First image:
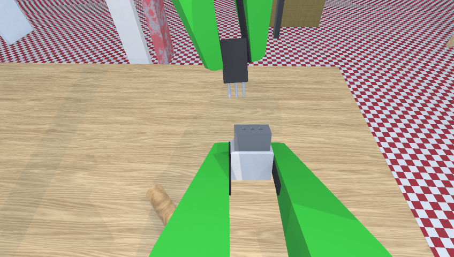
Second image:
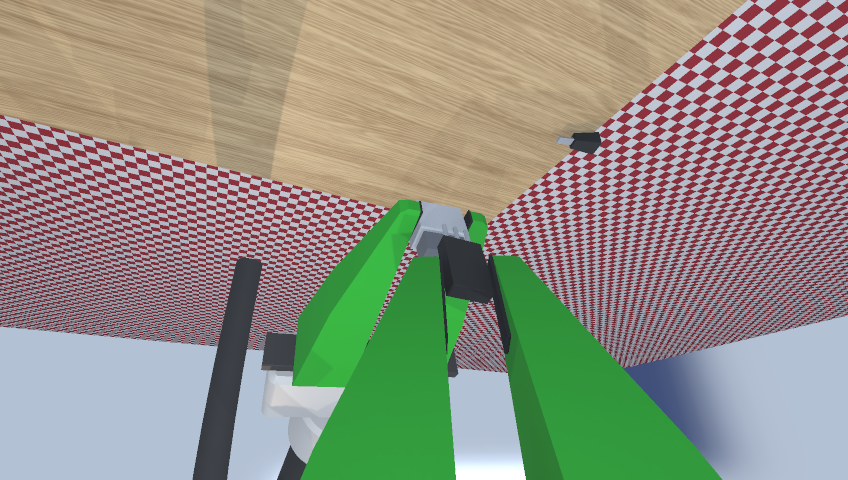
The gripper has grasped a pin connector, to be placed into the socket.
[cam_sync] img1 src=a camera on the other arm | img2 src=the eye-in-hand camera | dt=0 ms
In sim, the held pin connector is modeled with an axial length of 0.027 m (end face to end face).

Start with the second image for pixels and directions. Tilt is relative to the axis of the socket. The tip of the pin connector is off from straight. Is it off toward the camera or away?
away

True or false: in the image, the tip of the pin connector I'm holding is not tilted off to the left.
True

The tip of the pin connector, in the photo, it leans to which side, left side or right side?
right

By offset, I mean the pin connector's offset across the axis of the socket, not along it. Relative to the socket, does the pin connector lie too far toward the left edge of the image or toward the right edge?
It lies too far toward the right edge.

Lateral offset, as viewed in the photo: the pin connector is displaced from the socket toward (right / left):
Right

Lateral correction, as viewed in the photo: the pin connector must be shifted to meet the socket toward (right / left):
Left

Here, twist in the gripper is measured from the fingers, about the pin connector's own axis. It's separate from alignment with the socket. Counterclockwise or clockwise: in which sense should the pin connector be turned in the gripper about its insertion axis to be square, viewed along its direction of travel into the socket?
Counterclockwise

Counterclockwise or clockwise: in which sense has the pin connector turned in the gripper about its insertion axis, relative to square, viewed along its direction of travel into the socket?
Clockwise

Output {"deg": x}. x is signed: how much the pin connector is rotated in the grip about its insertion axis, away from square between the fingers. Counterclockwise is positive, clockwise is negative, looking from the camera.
{"deg": -22}

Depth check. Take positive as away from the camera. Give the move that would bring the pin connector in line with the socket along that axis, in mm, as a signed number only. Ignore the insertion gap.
+20.0

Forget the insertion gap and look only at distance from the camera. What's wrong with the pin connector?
Too close to the camera.

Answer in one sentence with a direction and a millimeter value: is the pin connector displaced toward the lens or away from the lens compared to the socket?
It is displaced 20.0 mm toward the lens.
